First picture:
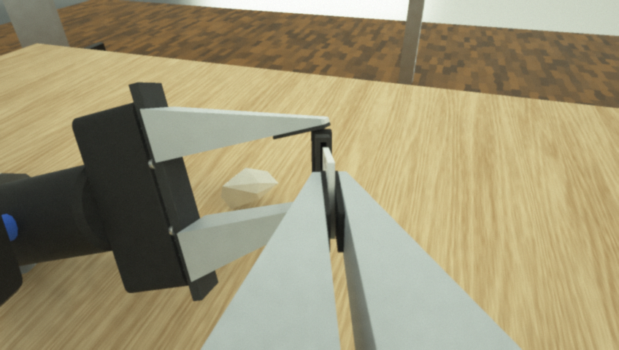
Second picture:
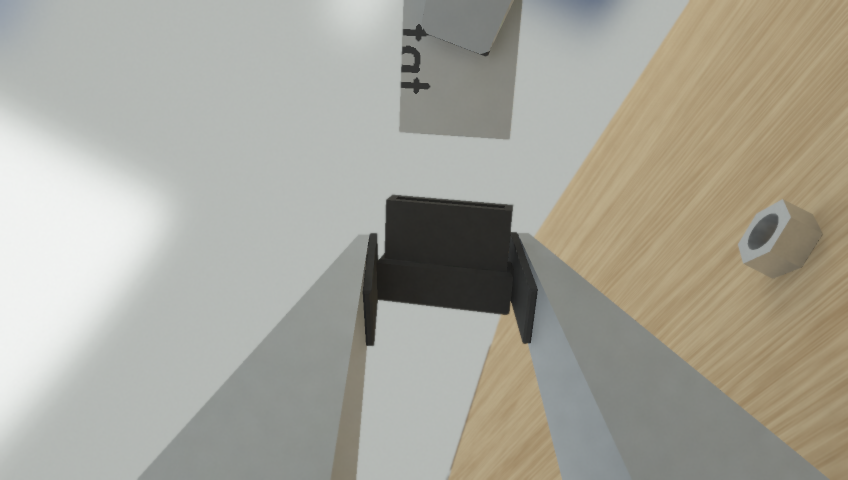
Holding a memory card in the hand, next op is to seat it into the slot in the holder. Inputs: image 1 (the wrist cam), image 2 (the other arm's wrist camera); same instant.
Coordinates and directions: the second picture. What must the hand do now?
It's lined up and straight, so guide it straight in.
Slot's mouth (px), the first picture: [323, 171]
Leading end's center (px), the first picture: [325, 178]
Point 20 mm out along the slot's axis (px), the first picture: [326, 181]
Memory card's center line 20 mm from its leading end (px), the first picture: [329, 191]
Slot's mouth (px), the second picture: [449, 202]
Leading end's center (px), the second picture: [454, 135]
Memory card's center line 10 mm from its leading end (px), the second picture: [457, 87]
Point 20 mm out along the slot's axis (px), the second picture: [455, 110]
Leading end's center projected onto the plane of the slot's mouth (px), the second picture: [449, 202]
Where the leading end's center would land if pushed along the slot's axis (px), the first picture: [323, 171]
